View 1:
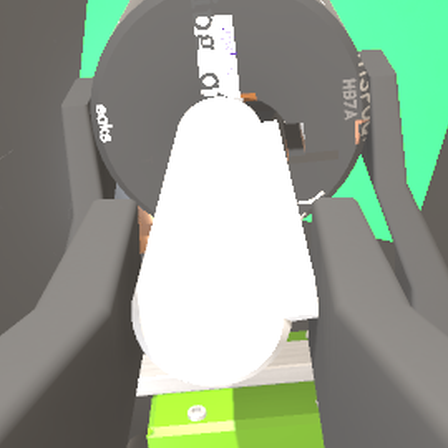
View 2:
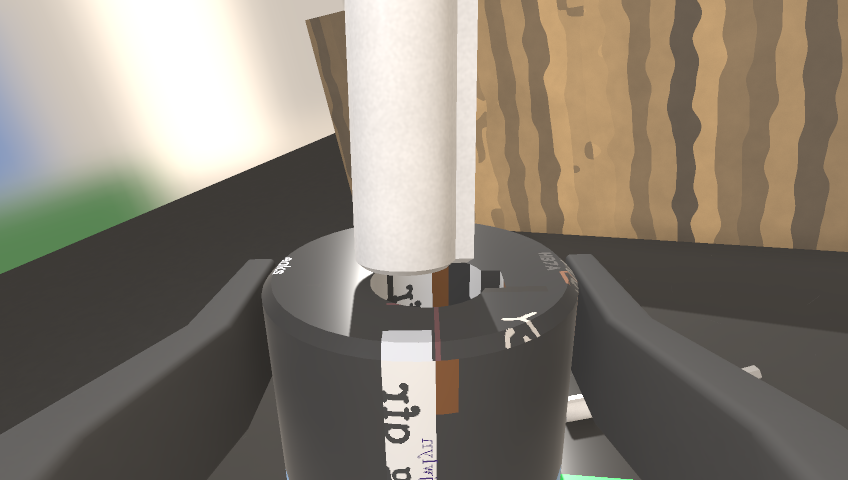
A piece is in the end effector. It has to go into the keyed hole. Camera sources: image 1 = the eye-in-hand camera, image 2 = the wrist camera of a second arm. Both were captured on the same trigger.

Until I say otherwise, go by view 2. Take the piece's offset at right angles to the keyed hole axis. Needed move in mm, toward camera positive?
3 mm

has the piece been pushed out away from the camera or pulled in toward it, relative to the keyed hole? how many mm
pushed out away from the camera, 3 mm

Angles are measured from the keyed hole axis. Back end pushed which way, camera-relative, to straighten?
Toward the camera.

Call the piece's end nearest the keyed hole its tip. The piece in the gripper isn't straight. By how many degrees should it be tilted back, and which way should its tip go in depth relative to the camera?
6.4°, tip away from the camera

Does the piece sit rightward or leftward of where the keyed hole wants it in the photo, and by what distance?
Leftward, 4 mm

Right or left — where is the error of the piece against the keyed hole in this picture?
Left

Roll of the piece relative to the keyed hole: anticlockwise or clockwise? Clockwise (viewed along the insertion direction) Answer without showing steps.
Anticlockwise

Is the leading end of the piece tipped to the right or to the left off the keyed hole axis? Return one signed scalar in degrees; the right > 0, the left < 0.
-0.6
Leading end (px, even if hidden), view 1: (220, 139)
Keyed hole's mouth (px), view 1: (241, 144)
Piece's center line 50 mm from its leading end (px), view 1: (217, 207)
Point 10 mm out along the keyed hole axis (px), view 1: (241, 160)
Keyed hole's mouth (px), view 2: (428, 279)
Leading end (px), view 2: (405, 262)
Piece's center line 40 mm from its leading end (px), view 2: (402, 51)
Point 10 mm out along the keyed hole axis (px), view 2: (427, 232)
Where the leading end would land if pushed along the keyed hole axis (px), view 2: (406, 274)
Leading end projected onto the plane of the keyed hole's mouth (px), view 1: (220, 135)

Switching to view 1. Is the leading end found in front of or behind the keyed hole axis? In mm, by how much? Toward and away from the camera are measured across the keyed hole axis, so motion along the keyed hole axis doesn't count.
In front, 2 mm

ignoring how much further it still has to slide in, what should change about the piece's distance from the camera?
make it farther
